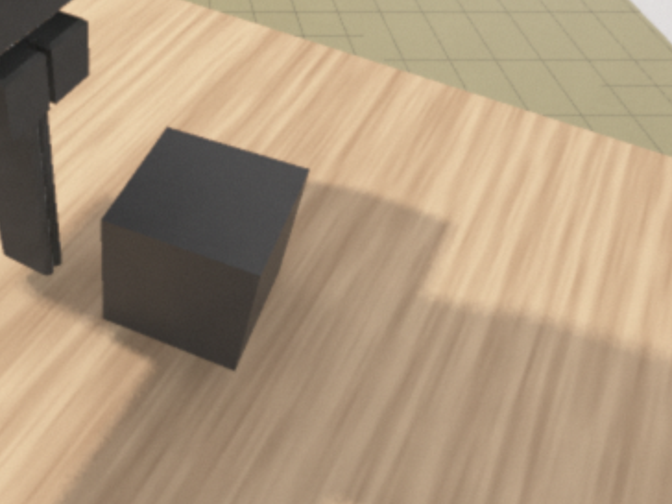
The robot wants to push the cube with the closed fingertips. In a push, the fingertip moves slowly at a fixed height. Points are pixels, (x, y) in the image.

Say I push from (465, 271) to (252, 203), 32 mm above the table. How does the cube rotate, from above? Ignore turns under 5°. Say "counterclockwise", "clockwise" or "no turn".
counterclockwise
